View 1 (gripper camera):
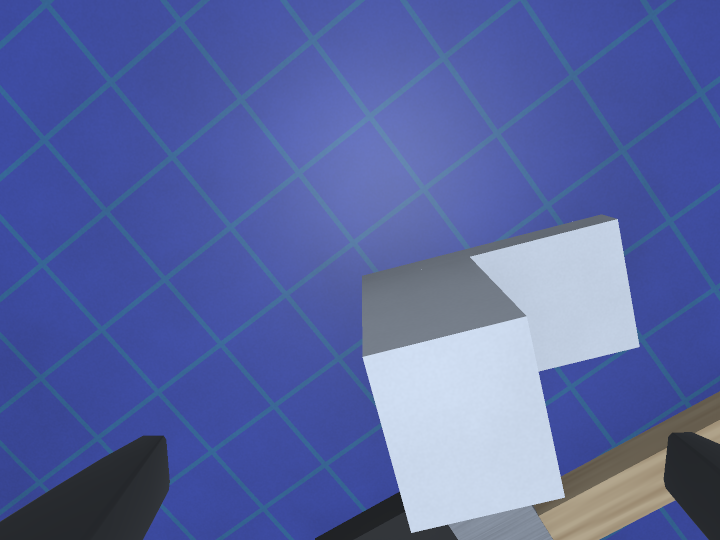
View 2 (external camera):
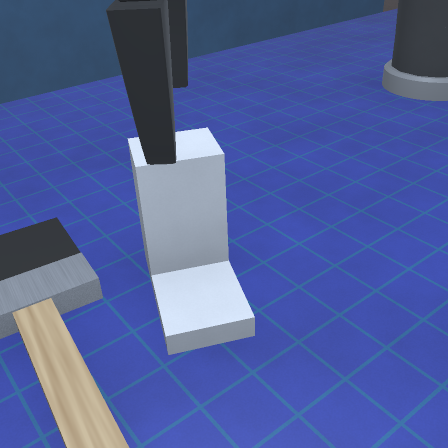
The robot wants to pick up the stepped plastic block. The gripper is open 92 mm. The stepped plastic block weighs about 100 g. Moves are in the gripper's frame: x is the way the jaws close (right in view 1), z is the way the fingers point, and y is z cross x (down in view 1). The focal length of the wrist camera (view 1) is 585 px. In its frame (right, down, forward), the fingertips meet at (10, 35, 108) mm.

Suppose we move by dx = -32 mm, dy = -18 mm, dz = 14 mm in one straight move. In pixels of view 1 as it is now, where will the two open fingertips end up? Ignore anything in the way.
(26, 345) and (480, 342)

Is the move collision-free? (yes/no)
no

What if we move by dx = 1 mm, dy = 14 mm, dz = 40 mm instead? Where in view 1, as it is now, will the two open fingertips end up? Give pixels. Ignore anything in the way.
(227, 428) and (584, 426)

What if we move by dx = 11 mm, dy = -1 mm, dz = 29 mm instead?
(255, 390) and (649, 388)

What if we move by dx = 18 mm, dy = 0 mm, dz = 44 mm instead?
(293, 370) and (650, 368)

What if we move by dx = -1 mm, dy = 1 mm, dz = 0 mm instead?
(164, 467) and (660, 464)

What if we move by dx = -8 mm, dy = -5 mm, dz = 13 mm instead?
(145, 405) and (594, 402)

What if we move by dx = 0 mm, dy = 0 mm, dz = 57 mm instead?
(233, 353) and (562, 351)
